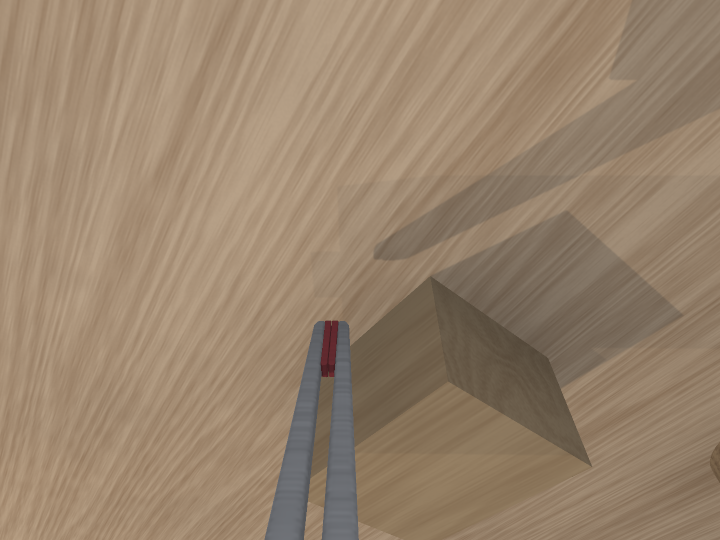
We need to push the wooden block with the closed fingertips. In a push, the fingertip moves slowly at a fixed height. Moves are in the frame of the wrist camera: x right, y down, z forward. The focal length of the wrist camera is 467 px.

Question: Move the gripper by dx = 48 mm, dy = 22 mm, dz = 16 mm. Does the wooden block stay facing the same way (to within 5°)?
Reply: No
